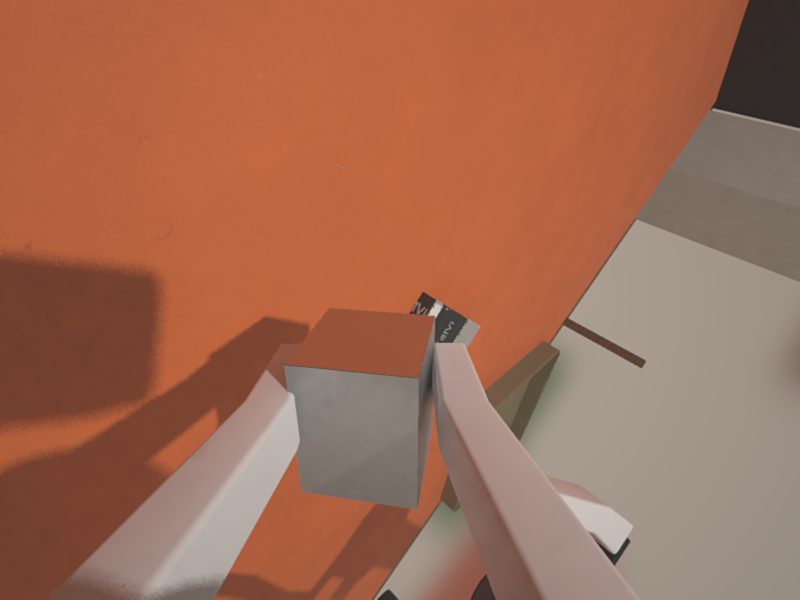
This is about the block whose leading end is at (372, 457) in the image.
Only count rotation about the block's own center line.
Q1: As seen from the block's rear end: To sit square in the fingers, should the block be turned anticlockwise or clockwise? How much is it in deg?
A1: 10.7° anticlockwise
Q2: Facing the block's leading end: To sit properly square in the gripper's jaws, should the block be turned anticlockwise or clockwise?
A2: Clockwise
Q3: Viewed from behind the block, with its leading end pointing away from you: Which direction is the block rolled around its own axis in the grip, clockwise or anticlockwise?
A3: Clockwise
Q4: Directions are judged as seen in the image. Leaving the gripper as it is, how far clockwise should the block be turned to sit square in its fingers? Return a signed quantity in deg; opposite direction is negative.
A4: -10.7
